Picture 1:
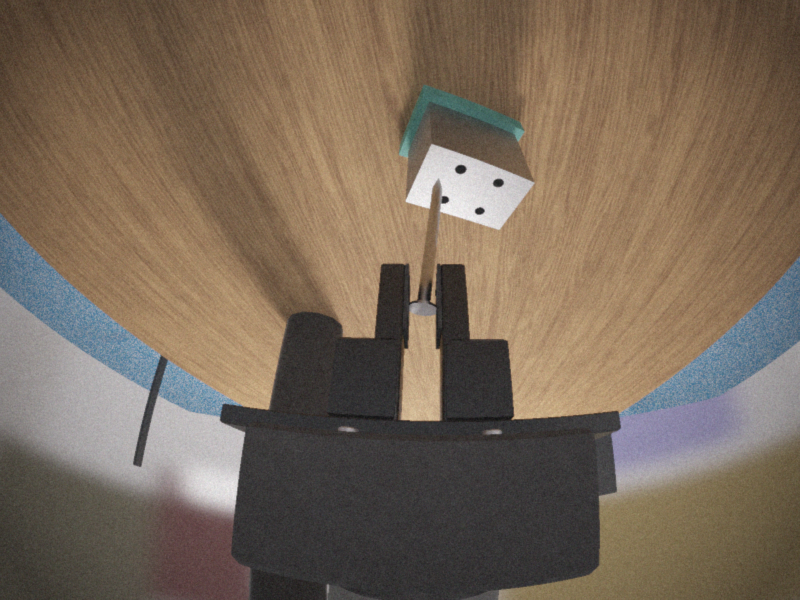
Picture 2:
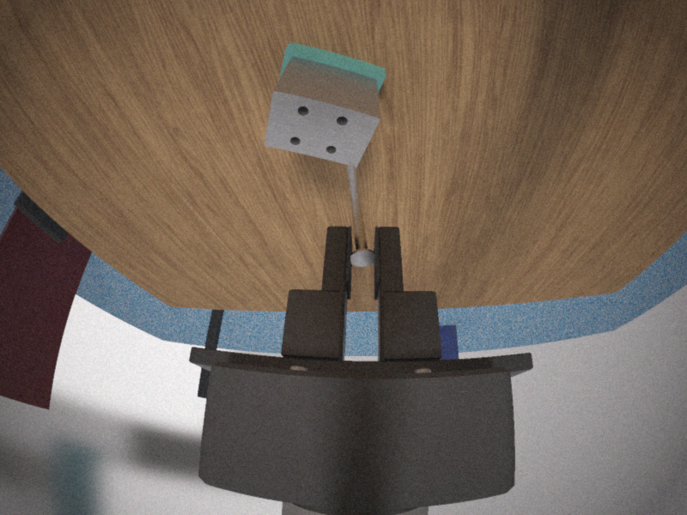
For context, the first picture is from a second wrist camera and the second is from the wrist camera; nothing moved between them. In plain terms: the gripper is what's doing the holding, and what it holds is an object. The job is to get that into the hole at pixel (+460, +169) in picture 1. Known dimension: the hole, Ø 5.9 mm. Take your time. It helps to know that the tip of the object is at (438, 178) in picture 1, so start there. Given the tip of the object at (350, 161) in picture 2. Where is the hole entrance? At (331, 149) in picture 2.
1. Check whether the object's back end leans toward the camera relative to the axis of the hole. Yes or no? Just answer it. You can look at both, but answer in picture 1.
No

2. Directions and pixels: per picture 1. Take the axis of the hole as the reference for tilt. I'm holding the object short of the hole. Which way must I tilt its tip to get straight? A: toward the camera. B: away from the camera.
B

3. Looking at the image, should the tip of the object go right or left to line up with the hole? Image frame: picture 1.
Right

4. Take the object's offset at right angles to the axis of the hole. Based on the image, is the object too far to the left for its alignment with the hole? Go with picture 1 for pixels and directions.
Yes

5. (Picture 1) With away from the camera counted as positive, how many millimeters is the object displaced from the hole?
-2.5 mm

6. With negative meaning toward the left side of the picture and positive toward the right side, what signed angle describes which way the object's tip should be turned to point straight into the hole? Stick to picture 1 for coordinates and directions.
-6.9°
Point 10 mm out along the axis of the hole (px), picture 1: (462, 181)
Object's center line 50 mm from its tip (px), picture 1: (427, 270)
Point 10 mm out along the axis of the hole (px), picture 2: (329, 160)
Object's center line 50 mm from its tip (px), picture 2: (359, 228)
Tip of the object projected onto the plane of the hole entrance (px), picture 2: (350, 150)
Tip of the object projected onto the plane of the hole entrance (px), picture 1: (437, 167)

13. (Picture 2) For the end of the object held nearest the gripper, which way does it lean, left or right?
right

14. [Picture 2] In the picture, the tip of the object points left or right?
left
